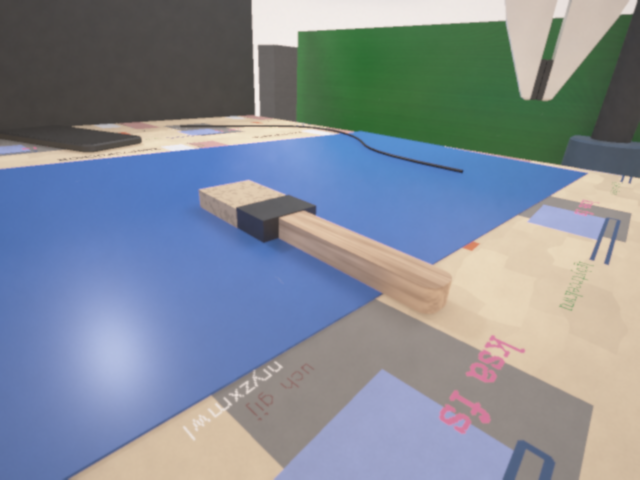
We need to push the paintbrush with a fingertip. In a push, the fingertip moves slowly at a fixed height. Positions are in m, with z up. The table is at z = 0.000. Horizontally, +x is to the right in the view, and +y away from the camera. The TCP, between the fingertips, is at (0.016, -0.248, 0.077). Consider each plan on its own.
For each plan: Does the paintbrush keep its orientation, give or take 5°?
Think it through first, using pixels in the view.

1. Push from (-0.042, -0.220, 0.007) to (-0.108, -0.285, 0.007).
Center of mass: (289, 223)
Path: (376, 219) to (243, 271)
Looking along the push, its line passes 0.029 m left of the center of mass.
Pushing on the left turns it clockwise.
Answer: No.

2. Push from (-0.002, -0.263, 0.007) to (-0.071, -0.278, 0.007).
Center of mass: (289, 223)
Path: (471, 255) to (329, 265)
Looking along the push, its line passes 0.052 m left of the center of mass.
Pushing on the left turns it clockwise.
Answer: No.

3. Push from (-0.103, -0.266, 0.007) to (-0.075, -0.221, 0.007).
Center of mass: (289, 223)
Path: (261, 250) to (321, 217)
Looking along the push, its line passes 0.011 m right of the center of mass.
Pushing on the right turns it counterclockwise.
Answer: No.

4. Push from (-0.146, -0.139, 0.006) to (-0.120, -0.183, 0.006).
Center of mass: (289, 223)
Path: (231, 177) to (256, 196)
Looking along the push, its line passes 0.001 m left of the center of mass.
That leaves almost no lever to turn it.
Answer: Yes.

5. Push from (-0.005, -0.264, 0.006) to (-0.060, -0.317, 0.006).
Center of mass: (289, 223)
Path: (465, 257) to (365, 324)
Looking along the push, its line passes 0.085 m left of the center of mass.
Pushing on the left turns it clockwise.
Answer: No.

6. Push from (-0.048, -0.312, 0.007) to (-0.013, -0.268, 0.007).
Center of mass: (289, 223)
Path: (397, 315) to (453, 260)
Looking along the push, its line passes 0.087 m right of the center of mass.
Pushing on the right turns it counterclockwise.
Answer: No.

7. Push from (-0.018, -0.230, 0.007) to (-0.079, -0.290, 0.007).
Center of mass: (289, 223)
Path: (421, 226) to (311, 278)
Looking along the push, its line passes 0.052 m left of the center of mass.
Pushing on the left turns it clockwise.
Answer: No.

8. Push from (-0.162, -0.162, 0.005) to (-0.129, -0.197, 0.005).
Center of mass: (289, 223)
Path: (203, 186) to (238, 203)
Looking along the push, its line passes 0.003 m right of the center of mass.
That leaves almost no lever to turn it.
Answer: Yes.
